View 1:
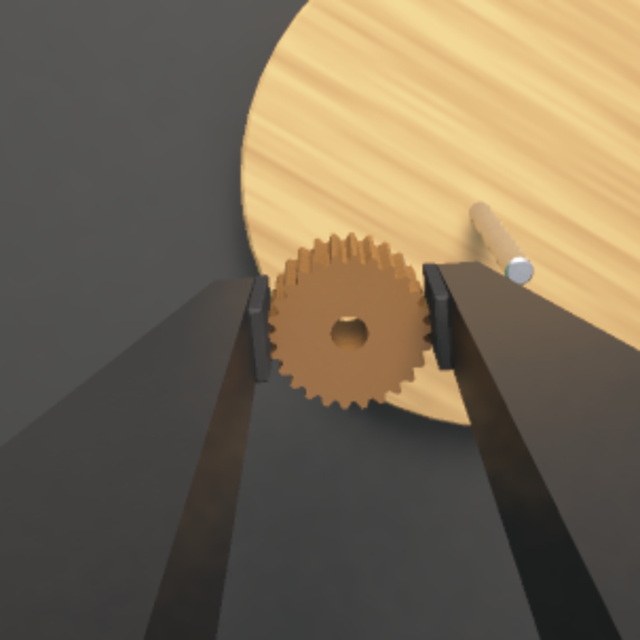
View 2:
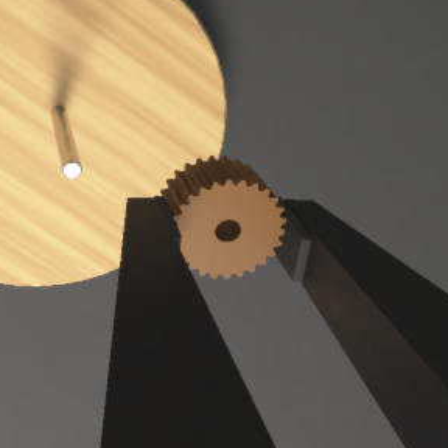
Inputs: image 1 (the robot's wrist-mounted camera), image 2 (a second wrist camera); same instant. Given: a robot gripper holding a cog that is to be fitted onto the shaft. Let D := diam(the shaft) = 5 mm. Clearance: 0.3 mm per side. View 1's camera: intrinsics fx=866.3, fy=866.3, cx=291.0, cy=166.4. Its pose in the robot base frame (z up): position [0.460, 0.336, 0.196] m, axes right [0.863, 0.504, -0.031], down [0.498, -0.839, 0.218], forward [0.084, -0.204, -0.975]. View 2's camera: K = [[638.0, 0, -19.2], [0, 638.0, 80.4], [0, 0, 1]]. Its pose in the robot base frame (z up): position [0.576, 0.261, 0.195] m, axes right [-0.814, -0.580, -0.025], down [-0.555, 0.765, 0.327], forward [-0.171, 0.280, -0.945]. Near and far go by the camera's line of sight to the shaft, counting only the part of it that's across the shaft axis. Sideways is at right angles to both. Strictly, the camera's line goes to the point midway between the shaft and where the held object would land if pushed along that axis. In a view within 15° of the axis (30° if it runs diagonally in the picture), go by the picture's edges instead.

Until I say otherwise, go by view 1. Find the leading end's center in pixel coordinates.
(347, 304)
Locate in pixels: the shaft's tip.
(519, 272)
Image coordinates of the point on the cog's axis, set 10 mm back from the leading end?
(349, 329)
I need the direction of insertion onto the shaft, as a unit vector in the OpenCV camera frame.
[0.03, -0.22, 0.98]
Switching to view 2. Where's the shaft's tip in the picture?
(72, 170)
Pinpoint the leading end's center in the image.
(210, 203)
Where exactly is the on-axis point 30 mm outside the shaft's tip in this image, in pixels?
(88, 237)
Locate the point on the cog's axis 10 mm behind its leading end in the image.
(225, 226)
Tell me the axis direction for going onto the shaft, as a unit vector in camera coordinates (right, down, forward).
[0.02, -0.33, 0.94]
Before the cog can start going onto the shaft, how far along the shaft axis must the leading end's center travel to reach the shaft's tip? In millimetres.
13 mm
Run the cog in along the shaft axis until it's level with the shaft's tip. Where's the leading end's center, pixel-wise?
(194, 177)
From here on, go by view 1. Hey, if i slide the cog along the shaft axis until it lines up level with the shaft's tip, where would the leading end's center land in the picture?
(344, 277)
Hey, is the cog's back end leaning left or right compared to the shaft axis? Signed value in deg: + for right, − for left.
0
